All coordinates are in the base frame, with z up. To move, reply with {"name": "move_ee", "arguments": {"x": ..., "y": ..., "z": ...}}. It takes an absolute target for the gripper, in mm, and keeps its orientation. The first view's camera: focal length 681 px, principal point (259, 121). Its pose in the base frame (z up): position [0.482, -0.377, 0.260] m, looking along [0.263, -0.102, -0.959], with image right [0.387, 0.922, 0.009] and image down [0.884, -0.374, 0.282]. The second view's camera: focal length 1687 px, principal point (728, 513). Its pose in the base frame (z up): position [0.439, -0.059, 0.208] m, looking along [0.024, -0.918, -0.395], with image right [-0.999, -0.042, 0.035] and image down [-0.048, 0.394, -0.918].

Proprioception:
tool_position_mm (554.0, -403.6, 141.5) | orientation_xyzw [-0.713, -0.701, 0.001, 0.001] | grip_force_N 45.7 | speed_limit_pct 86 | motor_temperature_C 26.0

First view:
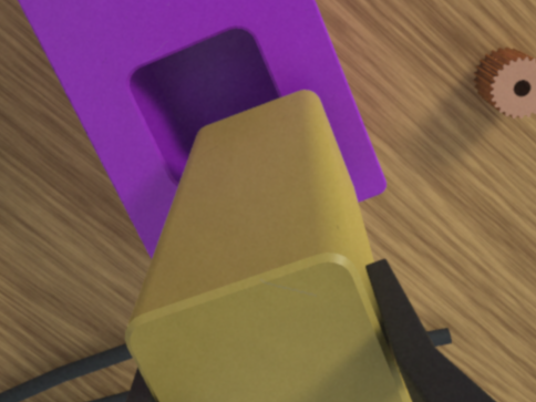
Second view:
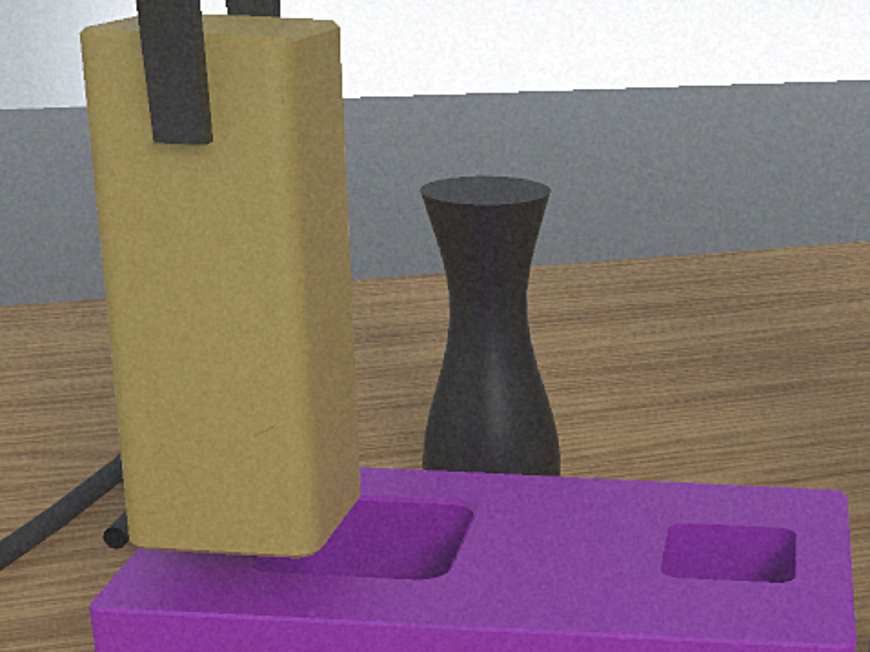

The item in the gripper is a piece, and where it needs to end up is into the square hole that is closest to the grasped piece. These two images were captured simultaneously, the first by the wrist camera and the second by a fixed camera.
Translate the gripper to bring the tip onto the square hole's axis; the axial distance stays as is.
{"name": "move_ee", "arguments": {"x": 531.0, "y": -416.4, "z": 141.5}}
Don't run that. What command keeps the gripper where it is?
{"name": "move_ee", "arguments": {"x": 554.0, "y": -403.6, "z": 141.5}}
